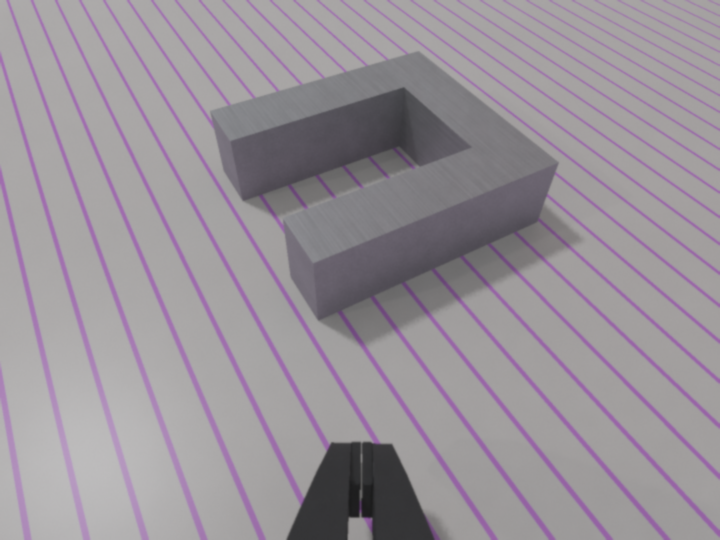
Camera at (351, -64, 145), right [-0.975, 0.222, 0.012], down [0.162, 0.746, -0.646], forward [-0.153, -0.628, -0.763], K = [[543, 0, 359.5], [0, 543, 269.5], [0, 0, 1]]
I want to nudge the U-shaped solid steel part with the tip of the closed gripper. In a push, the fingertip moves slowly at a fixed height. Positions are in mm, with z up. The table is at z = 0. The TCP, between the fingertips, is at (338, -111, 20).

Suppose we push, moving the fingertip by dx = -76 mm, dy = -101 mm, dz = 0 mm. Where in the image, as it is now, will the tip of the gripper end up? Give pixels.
(501, 151)

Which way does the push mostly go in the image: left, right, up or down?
up

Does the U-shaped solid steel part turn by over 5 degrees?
Yes
